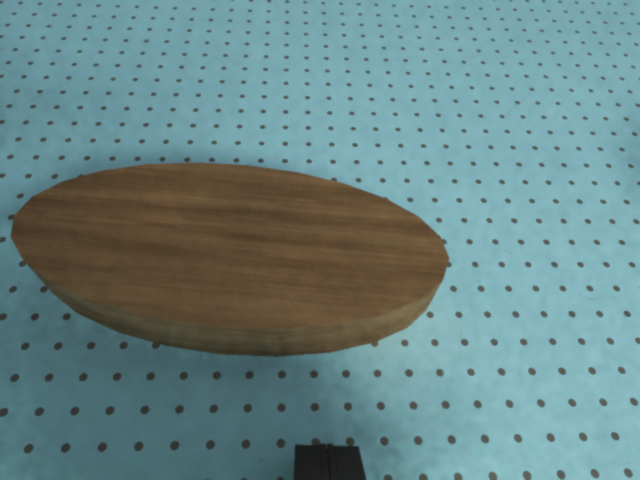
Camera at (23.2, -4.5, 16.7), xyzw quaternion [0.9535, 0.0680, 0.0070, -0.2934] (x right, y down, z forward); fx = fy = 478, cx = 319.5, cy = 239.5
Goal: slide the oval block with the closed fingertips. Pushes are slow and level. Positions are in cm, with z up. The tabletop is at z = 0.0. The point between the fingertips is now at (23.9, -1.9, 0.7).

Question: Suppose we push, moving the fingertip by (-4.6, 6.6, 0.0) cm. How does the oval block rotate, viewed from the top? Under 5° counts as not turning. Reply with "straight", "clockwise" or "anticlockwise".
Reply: straight
